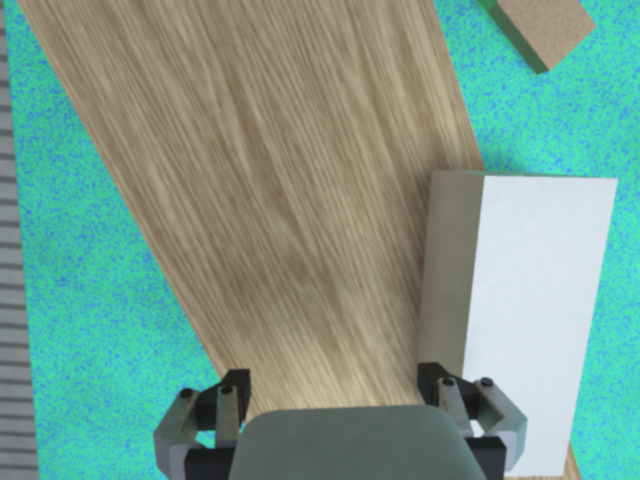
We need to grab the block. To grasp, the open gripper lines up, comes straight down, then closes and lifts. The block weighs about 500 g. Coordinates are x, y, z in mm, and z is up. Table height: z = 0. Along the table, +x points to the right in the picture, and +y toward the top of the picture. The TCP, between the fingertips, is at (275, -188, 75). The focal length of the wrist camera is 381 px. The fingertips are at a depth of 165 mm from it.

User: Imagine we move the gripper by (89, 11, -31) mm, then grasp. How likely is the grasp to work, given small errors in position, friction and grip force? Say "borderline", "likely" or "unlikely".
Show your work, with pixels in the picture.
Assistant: Open fingertips: (433, 322) and (570, 318)
Their height above the table: 44 mm
Way in: clear.
The fingers overlap it by 23 mm from their tips.
Width at the pads: 56 mm
Once gripped, the pads press on it head-on.
Weight: about 500 g
Center of mass: (492, 311), 1 mm horizontally from the middle of where it's gripped
The pads can hold that.
Answer: likely

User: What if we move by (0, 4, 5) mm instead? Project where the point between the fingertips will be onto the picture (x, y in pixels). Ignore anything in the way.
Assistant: (335, 376)

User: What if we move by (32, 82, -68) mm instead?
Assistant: (383, 176)

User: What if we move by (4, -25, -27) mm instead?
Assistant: (338, 390)

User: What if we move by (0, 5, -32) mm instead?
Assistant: (330, 334)

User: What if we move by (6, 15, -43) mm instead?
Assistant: (340, 306)

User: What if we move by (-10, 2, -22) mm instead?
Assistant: (311, 349)

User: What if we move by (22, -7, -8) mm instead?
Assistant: (382, 380)

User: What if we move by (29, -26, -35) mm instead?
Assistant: (382, 382)
